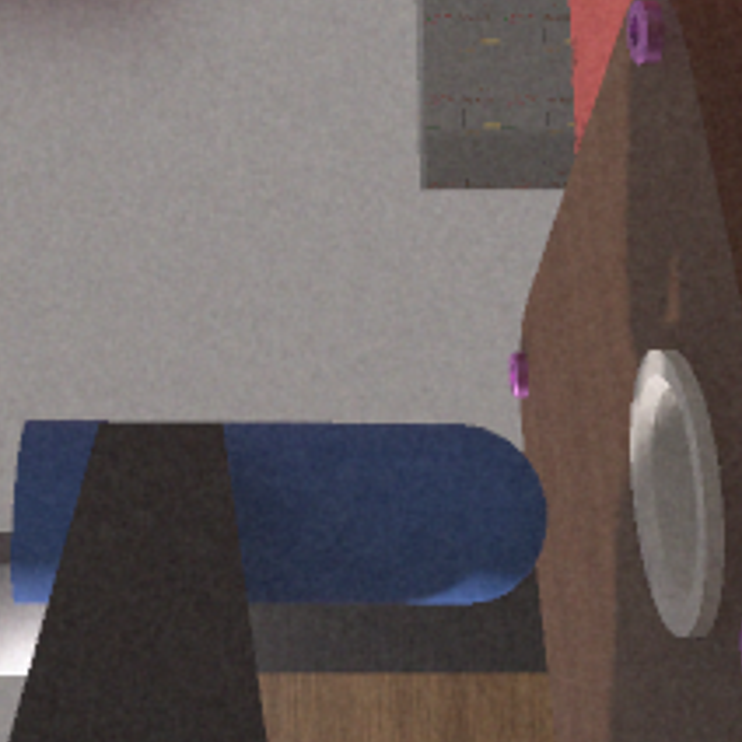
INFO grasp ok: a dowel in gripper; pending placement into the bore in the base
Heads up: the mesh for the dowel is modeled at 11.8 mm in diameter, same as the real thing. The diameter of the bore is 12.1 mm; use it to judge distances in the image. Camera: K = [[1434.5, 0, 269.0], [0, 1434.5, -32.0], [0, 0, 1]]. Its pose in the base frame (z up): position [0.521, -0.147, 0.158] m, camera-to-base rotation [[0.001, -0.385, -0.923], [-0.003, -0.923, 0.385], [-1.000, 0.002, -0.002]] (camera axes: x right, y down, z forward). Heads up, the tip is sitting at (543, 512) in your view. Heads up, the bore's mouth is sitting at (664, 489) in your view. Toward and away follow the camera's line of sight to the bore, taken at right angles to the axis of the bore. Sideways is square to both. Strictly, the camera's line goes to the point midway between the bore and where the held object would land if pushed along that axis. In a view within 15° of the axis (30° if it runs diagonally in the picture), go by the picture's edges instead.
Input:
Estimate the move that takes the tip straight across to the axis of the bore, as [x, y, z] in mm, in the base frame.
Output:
[12.7, 0.9, 0.0]
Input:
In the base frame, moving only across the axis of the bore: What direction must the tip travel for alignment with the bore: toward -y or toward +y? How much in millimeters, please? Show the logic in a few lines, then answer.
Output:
Move toward the bottom of the picture ≈ -1.4 mm, along [-0.04, -1.00, 0.00]
Move away from the viewer ≈ -12.7 mm, along [-1.00, 0.04, 0.00]
y: -1.4 × -1.0 + -12.7 × 0.04 = 0.9 mm
Answer: 0.9 mm +y
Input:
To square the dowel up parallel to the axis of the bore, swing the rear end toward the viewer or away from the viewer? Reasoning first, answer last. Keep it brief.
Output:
If it were straight, the dowel would be seen about 80° from end-on
It's seen about 76° from end-on
Its rear end leans 80 - 76 = 4° toward the viewer, so its tip points away from the viewer
Answer: away
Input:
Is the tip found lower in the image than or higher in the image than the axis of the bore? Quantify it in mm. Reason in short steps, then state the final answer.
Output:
Tip at (543, 512), bore at (664, 489)
Gap along the axis ≈ 5.4 mm
Pushed straight in, it lands at (620, 511)
Its miss has a component of 22.6 px toward the bottom of the picture
Scale that way ≈ 16.09 px/mm
Offset = 22.6 / 16.09 = 1.4 mm
Answer: 1.4 mm lower
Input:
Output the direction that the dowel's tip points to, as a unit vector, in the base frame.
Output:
[-0.06, 0.00, -1.00]
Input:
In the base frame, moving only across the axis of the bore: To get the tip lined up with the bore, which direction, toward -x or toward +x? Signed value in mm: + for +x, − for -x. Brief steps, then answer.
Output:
Move toward the bottom of the picture ≈ -1.4 mm, along [-0.04, -1.00, 0.00]
Move away from the viewer ≈ -12.7 mm, along [-1.00, 0.04, 0.00]
x: -1.4 × -0.04 + -12.7 × -1.0 = 12.8 mm
Answer: 12.8
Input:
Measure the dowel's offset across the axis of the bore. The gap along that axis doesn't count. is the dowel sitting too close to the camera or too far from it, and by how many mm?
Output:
too far from the camera, 12.7 mm
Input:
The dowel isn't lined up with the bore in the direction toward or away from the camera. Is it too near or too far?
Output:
Too far
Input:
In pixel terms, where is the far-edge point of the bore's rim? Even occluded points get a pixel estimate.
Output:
(641, 489)
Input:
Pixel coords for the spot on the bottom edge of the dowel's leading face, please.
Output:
(544, 529)
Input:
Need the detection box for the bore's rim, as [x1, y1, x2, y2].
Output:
[639, 388, 693, 593]
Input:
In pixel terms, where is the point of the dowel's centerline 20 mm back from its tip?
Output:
(260, 510)
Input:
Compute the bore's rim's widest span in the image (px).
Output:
206
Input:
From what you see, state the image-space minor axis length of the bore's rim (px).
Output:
50
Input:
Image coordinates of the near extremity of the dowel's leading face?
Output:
(548, 512)
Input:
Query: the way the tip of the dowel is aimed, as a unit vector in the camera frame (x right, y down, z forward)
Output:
[1.00, 0.03, 0.06]
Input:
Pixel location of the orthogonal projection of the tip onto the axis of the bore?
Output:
(578, 489)
